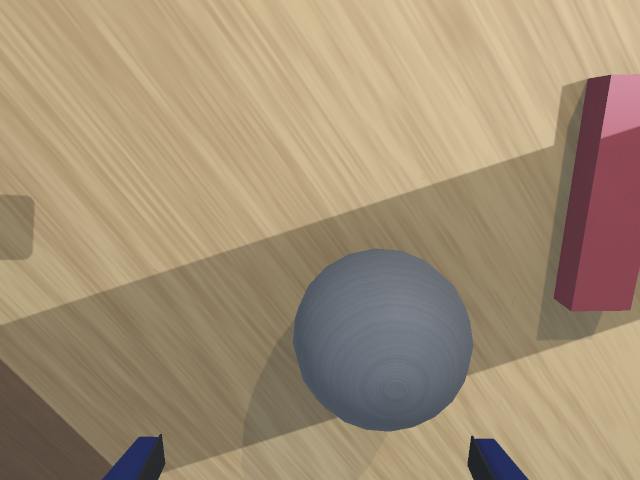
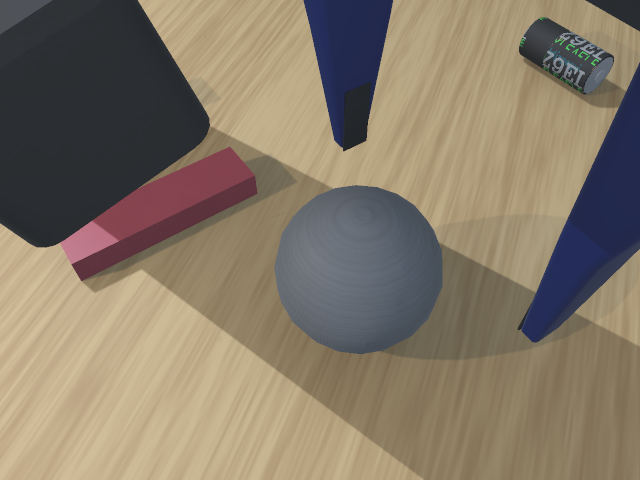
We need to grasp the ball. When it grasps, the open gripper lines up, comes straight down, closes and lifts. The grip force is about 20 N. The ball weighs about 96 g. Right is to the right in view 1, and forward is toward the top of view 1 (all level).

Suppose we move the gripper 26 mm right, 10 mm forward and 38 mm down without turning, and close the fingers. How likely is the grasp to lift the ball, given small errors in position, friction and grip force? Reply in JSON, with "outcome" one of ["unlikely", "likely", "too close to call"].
{"outcome": "too close to call"}
